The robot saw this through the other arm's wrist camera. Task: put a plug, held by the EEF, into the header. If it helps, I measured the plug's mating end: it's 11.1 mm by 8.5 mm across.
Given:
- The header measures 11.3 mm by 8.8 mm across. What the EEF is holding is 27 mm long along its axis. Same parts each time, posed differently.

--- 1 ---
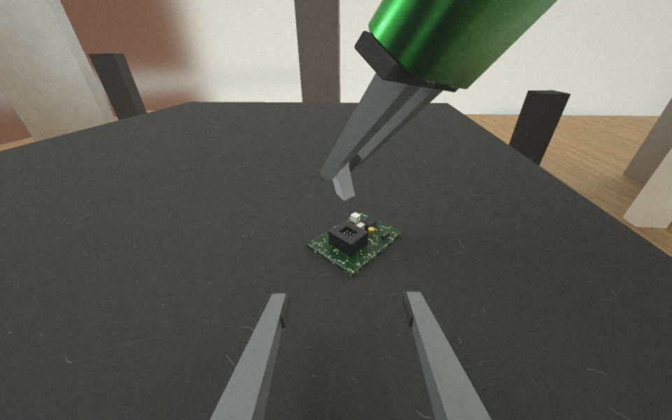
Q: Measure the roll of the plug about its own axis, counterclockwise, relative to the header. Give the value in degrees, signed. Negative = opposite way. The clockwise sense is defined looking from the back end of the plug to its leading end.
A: -19

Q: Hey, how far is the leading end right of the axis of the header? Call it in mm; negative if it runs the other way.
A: -2.3

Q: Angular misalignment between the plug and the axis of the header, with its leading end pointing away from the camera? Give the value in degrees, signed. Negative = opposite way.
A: 11

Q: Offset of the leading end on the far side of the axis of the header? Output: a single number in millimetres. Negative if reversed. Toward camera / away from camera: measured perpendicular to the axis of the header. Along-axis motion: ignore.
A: 5.5

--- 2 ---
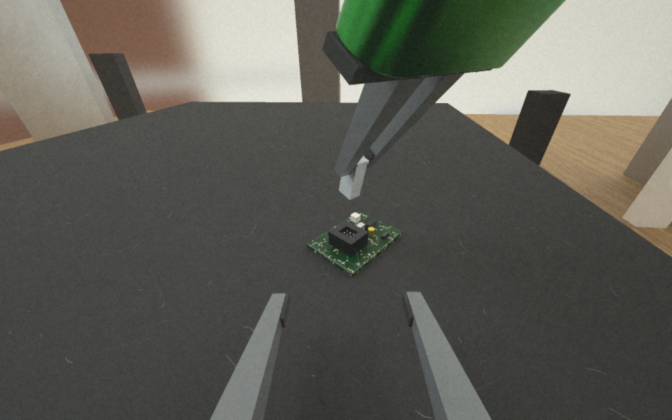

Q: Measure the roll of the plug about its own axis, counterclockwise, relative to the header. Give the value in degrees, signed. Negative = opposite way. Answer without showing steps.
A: -8

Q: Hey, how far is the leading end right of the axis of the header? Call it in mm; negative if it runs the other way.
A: 0.1

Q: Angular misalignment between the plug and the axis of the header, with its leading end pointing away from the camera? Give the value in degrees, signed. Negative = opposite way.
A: 10

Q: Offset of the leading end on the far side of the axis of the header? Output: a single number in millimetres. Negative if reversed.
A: 0.1

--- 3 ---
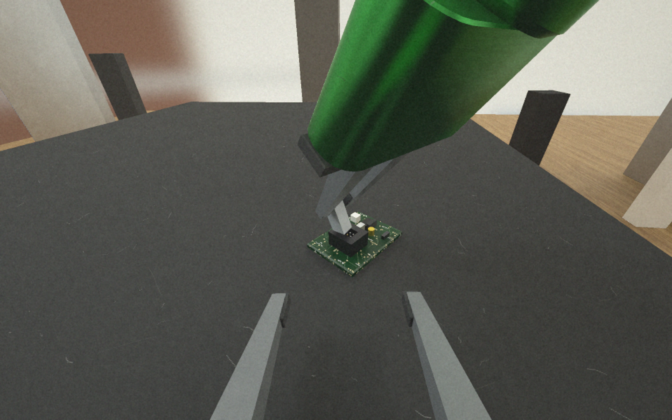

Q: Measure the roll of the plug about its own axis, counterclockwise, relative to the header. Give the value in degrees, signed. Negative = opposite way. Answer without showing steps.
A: 1

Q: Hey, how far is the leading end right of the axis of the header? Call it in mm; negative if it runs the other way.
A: -4.3

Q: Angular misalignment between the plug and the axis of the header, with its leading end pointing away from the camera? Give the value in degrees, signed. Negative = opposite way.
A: 4

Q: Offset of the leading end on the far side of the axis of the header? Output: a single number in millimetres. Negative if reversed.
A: -0.5

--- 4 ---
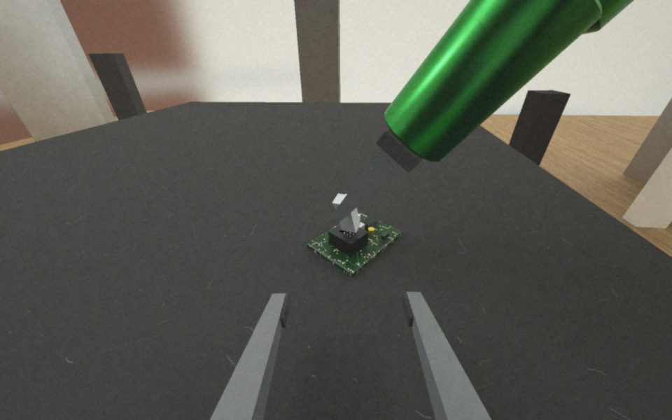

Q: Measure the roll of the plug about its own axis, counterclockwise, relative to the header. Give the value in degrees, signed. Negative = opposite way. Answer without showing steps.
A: 16

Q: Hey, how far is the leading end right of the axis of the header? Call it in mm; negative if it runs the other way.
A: 1.9

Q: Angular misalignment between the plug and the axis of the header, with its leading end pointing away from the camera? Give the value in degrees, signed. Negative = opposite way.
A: 13

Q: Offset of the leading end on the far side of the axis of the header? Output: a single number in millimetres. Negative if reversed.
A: -0.6

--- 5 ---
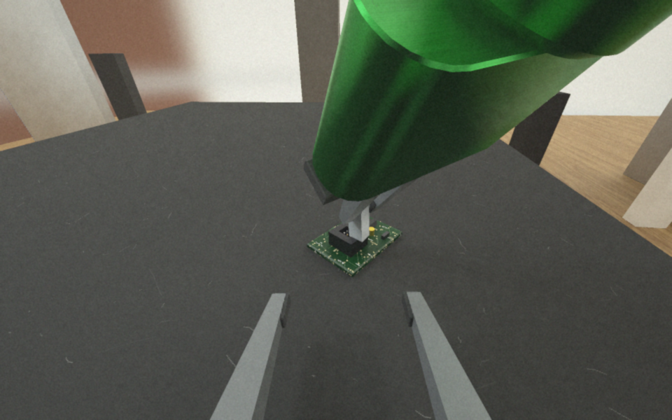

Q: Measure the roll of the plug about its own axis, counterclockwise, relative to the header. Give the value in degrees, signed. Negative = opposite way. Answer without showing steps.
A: 2

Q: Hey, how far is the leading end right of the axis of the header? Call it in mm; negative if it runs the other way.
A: 7.8

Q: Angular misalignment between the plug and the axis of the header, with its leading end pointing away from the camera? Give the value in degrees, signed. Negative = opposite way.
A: 4

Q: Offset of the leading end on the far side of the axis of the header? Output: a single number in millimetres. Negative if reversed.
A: -5.0

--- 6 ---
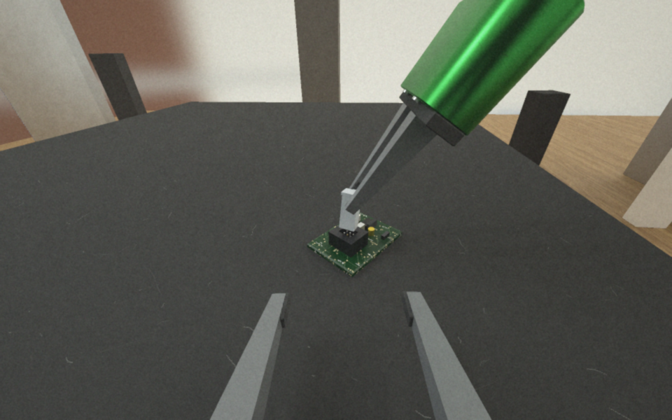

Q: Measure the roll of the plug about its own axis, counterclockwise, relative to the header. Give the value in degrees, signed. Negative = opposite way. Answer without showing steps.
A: 20

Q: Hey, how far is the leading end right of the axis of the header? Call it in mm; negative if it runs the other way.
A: 0.0

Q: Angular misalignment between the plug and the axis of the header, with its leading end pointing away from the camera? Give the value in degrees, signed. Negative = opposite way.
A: -7

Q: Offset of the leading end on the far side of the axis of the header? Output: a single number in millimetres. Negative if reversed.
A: 0.1

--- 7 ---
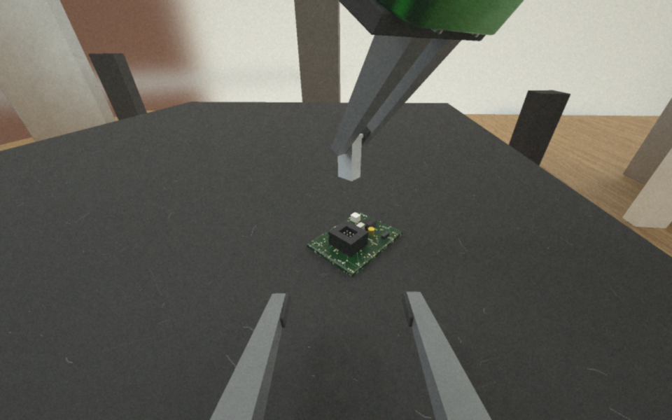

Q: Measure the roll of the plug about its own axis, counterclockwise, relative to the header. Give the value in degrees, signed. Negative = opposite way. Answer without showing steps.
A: 0

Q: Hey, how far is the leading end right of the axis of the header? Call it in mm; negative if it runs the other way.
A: 0.0

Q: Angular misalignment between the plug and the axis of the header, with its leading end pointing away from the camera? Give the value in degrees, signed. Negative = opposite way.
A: 0

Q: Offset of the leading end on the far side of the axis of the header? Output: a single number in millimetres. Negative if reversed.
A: 0.0

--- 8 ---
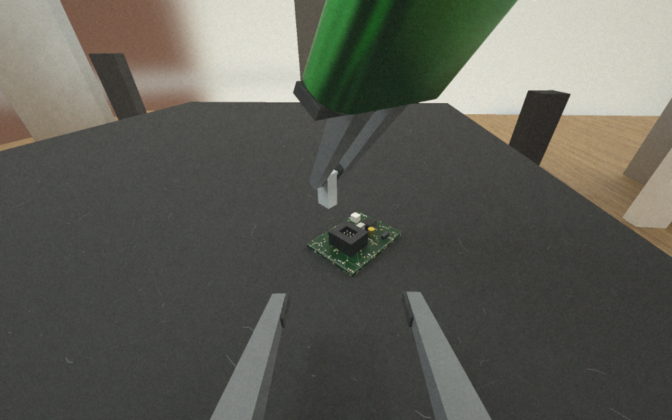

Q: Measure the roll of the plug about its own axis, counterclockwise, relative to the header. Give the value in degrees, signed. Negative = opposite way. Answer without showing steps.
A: -3

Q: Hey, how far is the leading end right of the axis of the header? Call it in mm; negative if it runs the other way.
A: -14.8

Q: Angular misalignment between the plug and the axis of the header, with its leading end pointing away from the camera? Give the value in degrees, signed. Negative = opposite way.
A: 3

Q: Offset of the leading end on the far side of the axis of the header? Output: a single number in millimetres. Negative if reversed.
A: 13.9
